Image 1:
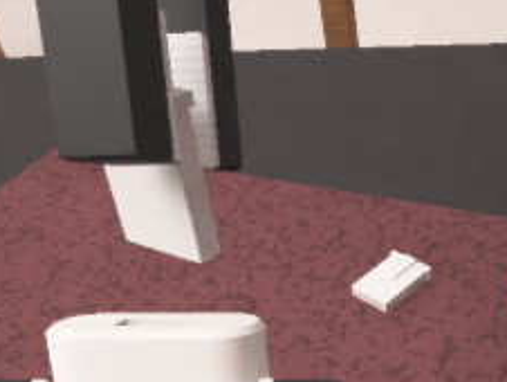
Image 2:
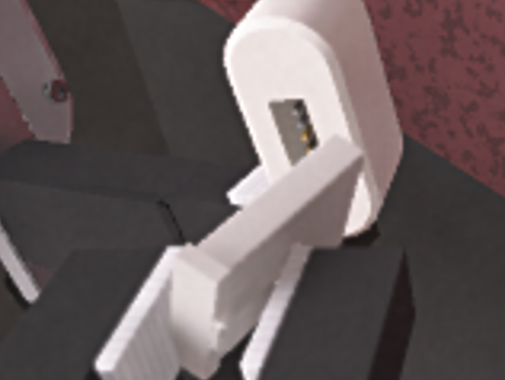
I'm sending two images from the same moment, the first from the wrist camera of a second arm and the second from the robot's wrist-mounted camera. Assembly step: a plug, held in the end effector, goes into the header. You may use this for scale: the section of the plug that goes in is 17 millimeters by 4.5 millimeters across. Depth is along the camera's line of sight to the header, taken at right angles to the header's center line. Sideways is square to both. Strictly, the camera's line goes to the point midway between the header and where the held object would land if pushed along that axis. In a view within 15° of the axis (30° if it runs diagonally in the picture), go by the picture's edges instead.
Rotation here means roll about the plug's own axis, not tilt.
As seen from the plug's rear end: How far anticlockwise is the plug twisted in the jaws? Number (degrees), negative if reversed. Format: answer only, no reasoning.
-23
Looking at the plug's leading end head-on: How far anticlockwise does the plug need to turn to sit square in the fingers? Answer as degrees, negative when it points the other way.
-23
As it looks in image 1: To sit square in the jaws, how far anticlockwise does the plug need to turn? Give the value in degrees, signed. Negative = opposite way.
23
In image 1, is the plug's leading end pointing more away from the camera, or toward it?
away
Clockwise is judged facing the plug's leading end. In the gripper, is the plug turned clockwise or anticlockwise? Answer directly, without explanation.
anticlockwise
